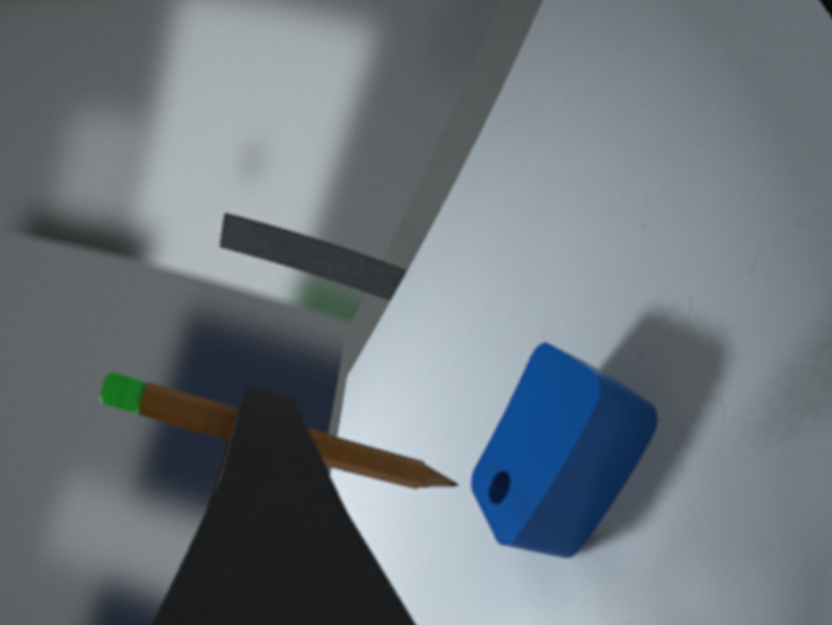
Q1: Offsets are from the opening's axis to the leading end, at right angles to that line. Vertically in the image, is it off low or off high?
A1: Low
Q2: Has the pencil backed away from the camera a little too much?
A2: No
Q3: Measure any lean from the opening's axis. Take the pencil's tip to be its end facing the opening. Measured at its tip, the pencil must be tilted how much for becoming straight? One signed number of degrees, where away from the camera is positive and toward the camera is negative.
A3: -7.9°
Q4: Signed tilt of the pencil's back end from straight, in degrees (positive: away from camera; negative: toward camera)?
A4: -7.9°
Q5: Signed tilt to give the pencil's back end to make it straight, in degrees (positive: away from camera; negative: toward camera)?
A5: +7.9°
